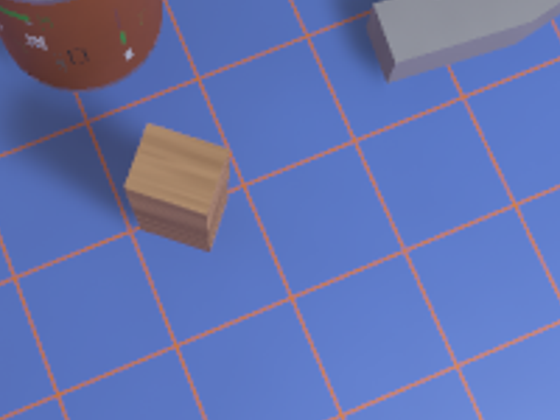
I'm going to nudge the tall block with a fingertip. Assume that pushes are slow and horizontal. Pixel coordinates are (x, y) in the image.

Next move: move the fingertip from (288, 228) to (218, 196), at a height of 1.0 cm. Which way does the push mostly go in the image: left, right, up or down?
left

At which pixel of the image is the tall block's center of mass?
(181, 192)

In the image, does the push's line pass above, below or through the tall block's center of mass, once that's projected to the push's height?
Above it

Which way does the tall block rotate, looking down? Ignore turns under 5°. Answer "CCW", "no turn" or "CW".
CCW
